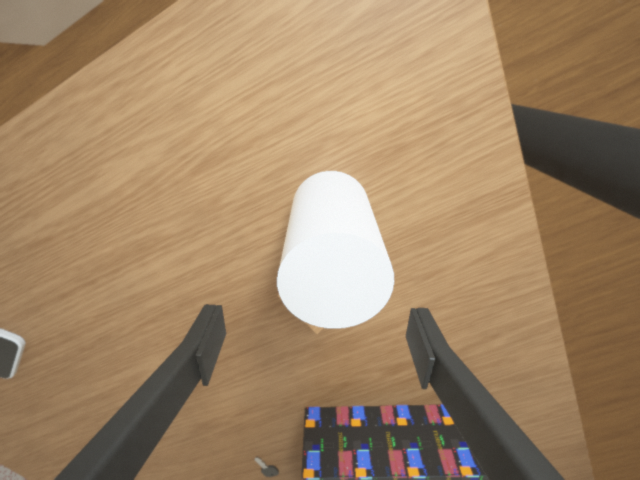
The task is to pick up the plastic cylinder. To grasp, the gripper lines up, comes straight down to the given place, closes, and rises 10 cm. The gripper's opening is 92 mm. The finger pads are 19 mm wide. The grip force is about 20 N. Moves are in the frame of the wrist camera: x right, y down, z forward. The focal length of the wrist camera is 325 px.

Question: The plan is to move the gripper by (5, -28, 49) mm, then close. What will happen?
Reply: It's held firmly, and lifts cleanly.

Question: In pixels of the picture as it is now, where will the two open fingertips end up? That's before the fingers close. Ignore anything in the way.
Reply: (254, 257) and (395, 260)

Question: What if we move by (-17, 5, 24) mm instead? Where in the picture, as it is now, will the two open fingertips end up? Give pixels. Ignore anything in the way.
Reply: (208, 317) and (367, 319)

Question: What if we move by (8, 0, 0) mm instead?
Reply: (239, 319) and (422, 322)
